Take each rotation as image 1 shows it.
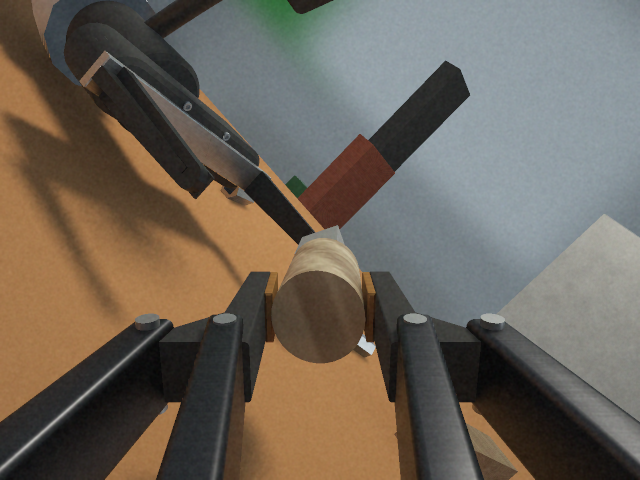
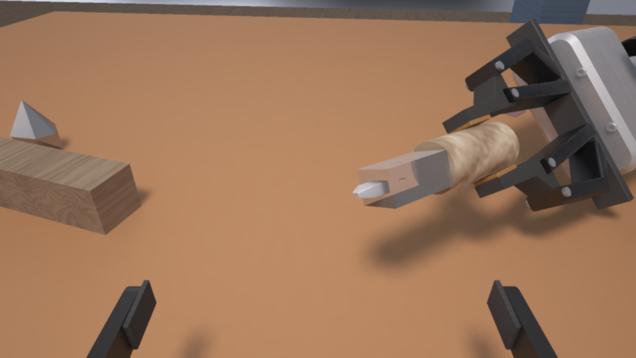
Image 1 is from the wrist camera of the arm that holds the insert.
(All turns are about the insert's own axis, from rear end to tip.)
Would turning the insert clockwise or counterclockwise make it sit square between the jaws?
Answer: Clockwise
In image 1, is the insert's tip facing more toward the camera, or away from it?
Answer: Away
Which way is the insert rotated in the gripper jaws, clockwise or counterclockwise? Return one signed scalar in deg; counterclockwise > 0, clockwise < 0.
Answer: 19
